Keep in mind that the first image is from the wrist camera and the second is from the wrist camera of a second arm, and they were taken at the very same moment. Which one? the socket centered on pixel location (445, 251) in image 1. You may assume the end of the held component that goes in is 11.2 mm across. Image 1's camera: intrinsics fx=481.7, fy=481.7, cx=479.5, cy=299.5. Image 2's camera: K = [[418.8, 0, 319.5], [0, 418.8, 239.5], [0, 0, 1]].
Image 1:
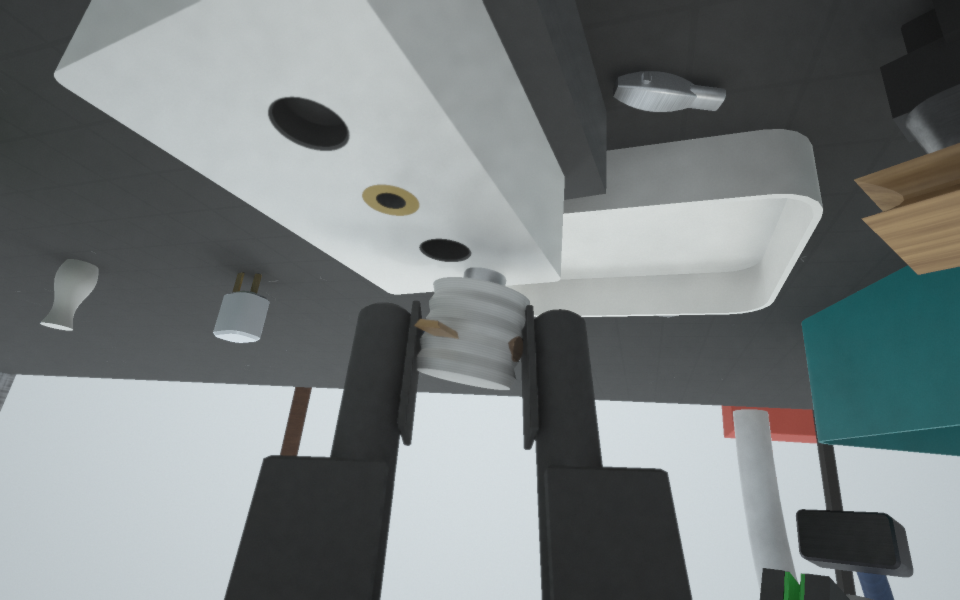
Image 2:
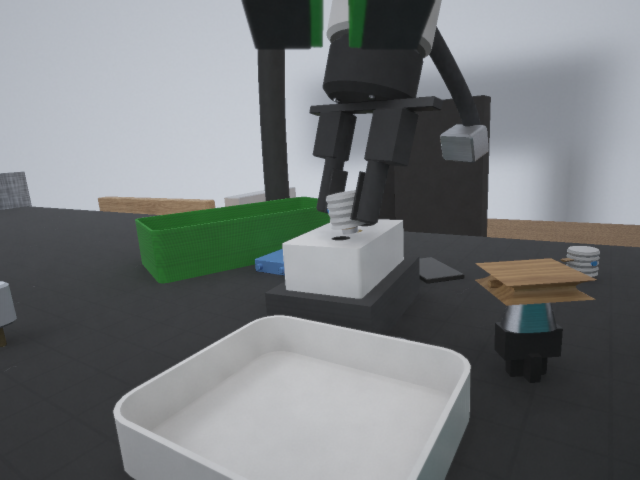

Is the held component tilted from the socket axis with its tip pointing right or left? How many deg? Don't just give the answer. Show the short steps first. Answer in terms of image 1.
Tip at [485, 275]
20 mm back along its center line: [469, 350]
If it were straight, that would be at [478, 349]
The difference has a component of 8.2 px left
At about 4.05 px/mm, that's 8.2 / 4.05 = 2.0 mm
Its tail end leans asin(2.0 / 20) = 6° that way, so its tip points right
Final answer: Right, 6°
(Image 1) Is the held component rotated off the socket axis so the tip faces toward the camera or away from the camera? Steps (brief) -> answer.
If it were straight, the held component would be seen about 67° from end-on
It's seen about 72° from end-on
Its tail end leans 72 - 67 = 5° away from the camera, so its tip points toward the camera
Final answer: Toward
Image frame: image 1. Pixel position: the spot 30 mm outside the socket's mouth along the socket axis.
[430, 362]
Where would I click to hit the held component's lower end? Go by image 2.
[350, 232]
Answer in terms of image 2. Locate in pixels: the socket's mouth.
[340, 238]
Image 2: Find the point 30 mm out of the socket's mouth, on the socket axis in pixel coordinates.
[338, 196]
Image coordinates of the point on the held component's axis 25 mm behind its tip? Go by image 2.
[344, 197]
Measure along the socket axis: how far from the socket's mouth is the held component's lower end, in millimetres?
5.6 mm
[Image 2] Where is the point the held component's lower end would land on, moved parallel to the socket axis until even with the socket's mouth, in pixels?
[351, 240]
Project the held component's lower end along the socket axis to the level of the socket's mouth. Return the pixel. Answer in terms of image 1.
[487, 255]
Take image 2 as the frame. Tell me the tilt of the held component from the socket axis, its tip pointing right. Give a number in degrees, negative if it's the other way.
8
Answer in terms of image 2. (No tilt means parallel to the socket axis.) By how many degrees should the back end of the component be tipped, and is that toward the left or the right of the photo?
8°, toward the right.
